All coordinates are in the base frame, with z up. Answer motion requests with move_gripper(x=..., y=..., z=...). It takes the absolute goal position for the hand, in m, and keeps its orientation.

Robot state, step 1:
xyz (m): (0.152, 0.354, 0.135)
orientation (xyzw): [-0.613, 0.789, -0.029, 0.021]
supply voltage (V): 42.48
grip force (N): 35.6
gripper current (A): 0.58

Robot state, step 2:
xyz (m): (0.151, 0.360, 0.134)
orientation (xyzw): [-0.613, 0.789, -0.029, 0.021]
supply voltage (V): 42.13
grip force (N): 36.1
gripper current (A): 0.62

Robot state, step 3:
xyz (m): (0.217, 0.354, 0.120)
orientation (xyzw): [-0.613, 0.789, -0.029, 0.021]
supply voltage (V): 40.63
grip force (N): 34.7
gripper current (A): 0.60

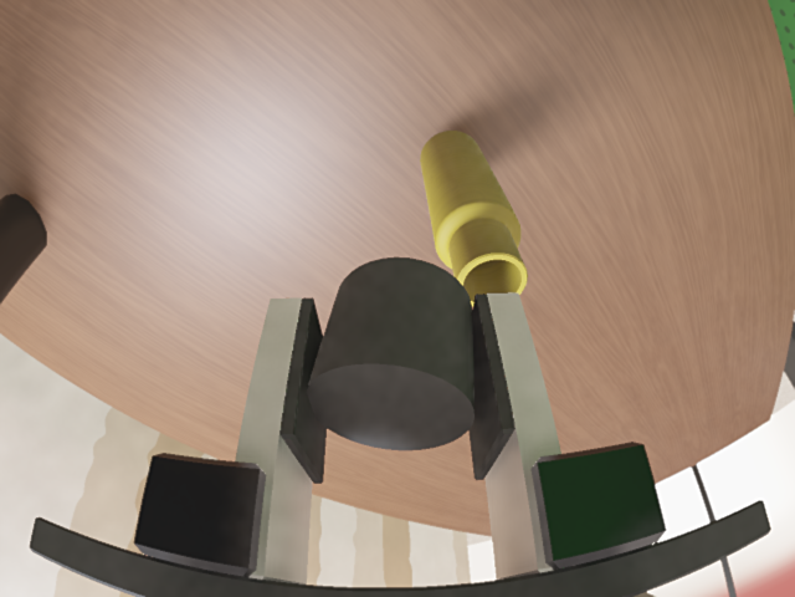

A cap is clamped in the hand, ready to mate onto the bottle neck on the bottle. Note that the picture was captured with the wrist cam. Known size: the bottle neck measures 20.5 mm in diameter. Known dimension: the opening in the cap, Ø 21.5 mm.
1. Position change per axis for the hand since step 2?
(0.066, -0.006, -0.014)
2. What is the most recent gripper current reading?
0.60 A
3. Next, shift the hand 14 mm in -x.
move_gripper(x=0.203, y=0.354, z=0.120)
